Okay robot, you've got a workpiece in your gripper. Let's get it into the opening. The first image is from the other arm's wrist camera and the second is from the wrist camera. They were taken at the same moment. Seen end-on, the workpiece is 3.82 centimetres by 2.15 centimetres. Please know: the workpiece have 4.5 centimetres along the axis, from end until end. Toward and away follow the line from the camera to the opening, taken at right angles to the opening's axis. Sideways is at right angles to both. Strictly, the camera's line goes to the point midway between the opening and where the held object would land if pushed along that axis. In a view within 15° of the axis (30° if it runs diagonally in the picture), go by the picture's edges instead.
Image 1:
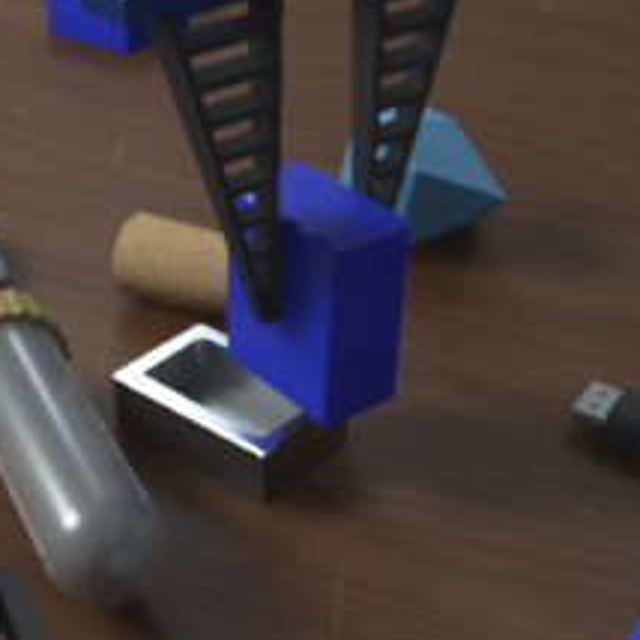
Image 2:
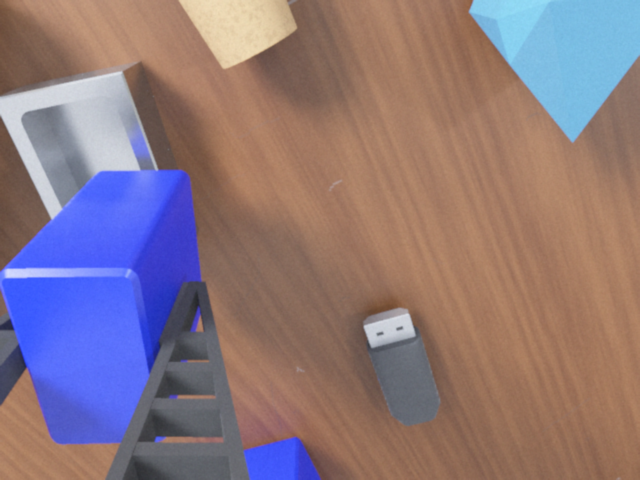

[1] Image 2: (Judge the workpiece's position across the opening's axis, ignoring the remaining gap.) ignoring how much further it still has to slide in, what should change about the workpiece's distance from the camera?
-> make it closer
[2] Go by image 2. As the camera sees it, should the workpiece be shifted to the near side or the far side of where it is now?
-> the near side
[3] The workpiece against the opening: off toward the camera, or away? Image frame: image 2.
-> away
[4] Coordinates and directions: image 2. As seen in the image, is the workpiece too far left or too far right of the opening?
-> Too far right
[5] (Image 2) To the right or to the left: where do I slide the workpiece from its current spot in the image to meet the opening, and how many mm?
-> To the left, 19 mm
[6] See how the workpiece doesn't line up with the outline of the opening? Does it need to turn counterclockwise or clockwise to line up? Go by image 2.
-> counterclockwise
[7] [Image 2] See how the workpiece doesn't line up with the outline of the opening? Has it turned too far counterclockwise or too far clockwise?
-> clockwise
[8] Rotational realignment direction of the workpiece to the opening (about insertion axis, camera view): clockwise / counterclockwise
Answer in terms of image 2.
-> counterclockwise
